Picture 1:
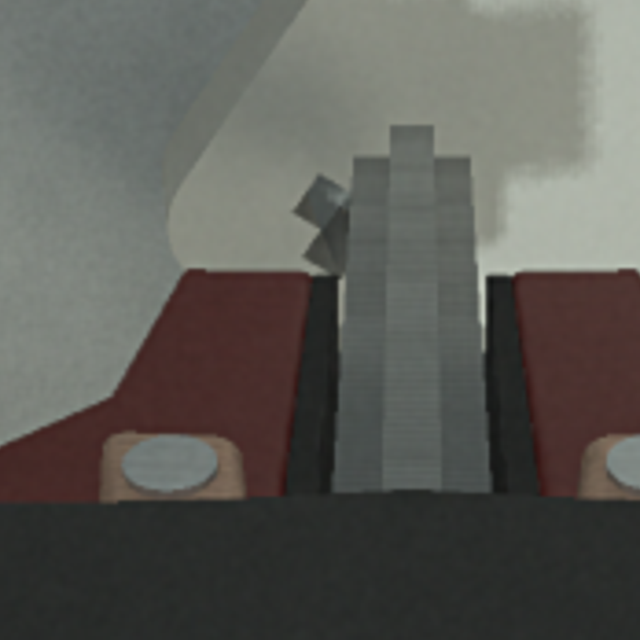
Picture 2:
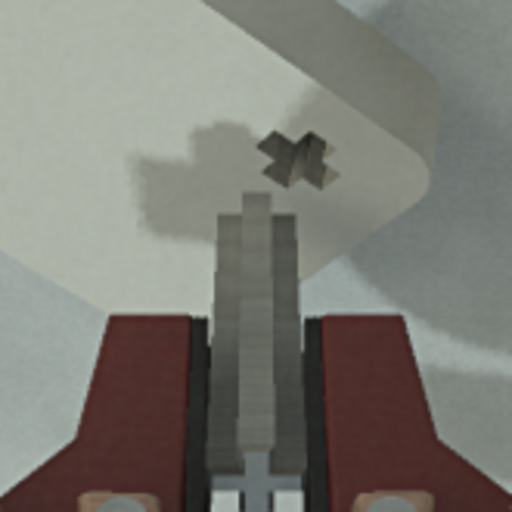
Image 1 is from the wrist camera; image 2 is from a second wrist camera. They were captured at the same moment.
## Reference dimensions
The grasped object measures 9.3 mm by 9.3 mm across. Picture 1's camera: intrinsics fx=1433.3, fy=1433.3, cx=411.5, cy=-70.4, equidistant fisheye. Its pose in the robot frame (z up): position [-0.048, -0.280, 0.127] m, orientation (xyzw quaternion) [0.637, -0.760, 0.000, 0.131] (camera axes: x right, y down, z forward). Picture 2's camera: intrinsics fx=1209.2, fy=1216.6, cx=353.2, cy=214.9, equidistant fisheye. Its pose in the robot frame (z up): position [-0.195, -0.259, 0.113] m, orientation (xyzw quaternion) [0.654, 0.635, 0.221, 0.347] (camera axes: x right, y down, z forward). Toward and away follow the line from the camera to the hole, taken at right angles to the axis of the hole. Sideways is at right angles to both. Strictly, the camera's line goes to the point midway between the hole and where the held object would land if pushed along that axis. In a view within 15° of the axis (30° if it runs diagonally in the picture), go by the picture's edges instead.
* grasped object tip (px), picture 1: (411, 169)
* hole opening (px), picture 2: (298, 160)
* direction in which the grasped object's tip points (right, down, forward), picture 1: [0.00, -0.41, 0.91]
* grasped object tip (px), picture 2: (256, 222)
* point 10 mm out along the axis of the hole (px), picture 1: (374, 267)
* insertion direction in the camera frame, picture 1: [-0.20, -0.17, 0.97]
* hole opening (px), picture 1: (354, 222)
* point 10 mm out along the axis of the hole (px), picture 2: (282, 223)
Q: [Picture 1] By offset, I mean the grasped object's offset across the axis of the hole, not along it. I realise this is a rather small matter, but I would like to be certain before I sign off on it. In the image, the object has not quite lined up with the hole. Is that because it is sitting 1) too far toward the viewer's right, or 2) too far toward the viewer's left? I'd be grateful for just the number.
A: 1
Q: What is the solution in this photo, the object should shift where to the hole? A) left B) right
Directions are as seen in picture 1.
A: A
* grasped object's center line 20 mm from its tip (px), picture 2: (256, 329)
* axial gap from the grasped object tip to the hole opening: 5.1 mm
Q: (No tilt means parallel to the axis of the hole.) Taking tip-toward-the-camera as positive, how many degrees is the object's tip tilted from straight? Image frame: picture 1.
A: 8 degrees
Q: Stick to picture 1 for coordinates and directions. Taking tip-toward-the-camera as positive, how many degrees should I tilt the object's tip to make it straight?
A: -8 degrees
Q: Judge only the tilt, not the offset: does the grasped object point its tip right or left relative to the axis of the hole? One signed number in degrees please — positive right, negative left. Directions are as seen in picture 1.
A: 16
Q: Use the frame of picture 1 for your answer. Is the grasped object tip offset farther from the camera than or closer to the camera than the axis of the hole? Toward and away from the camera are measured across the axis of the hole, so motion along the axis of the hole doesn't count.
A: closer
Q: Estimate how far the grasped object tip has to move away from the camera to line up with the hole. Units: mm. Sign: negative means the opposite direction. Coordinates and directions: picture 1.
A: 3.9
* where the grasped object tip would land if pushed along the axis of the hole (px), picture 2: (265, 191)
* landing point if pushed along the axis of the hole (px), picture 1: (399, 149)
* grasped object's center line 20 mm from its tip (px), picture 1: (411, 328)
